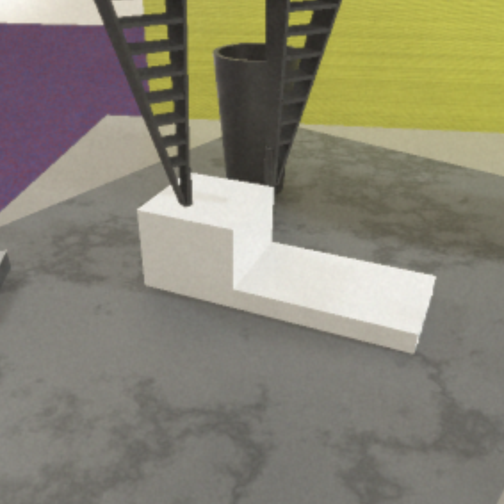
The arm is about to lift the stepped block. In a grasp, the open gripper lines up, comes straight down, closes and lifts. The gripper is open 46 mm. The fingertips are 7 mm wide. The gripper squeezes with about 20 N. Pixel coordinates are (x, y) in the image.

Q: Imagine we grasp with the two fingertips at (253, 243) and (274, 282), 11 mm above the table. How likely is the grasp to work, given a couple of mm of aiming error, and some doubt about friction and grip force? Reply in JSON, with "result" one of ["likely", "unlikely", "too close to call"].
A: {"result": "unlikely"}
